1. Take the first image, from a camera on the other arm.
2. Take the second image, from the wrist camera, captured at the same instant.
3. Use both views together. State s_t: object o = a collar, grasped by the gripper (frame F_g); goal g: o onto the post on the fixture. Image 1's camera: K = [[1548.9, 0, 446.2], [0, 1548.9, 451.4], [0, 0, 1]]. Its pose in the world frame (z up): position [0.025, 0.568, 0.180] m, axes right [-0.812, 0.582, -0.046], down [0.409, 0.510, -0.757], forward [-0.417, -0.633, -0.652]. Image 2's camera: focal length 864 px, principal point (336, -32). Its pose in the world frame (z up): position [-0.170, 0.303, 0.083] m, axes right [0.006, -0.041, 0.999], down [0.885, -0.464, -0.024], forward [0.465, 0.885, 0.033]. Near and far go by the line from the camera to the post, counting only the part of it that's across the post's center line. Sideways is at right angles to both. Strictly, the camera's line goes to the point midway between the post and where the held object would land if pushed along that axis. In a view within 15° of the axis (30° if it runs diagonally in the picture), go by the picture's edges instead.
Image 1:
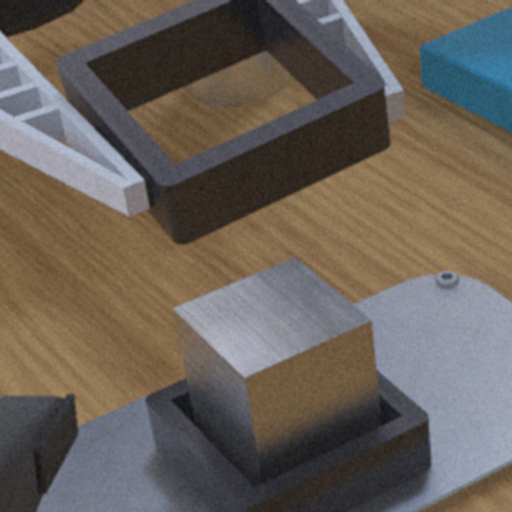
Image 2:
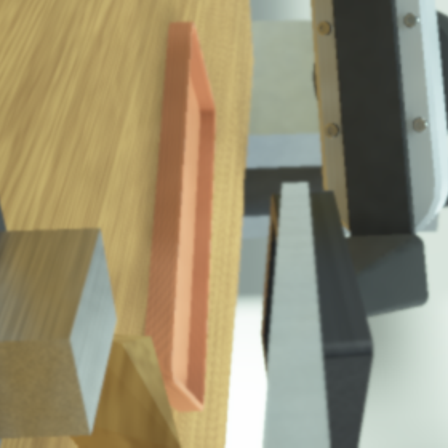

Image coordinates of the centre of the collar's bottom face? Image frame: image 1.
(230, 133)

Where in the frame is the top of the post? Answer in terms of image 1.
(271, 314)

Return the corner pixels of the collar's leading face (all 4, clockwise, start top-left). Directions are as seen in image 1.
(70, 120), (274, 31), (396, 146), (179, 250)

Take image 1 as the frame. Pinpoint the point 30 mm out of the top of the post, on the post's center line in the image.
(244, 132)

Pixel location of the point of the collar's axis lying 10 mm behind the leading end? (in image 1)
(217, 73)

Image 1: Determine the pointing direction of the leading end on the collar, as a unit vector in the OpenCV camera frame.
[0.06, 0.63, 0.77]

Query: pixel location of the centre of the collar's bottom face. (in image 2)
(276, 342)

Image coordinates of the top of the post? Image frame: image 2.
(95, 327)

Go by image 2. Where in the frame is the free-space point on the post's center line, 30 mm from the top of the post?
(286, 320)

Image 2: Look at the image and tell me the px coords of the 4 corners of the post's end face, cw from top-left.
(100, 227), (116, 319), (90, 435), (69, 338)

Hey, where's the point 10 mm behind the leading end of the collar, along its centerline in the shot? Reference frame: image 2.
(339, 337)

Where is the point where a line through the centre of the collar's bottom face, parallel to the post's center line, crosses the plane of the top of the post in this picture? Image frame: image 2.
(91, 349)

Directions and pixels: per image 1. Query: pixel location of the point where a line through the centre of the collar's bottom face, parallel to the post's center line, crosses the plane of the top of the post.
(256, 304)

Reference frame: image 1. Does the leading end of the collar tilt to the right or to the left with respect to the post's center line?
right

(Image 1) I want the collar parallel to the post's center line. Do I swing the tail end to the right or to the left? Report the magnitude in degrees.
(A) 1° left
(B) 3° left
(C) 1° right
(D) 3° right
D

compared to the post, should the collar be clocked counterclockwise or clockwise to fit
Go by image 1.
counterclockwise

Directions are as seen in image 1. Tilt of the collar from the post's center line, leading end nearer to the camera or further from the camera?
further

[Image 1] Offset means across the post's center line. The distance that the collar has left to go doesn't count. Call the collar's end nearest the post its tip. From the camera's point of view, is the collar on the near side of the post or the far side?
The far side.

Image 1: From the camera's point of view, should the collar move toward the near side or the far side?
Toward the near side.

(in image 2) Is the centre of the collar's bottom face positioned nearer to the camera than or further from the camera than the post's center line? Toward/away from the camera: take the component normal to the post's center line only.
nearer
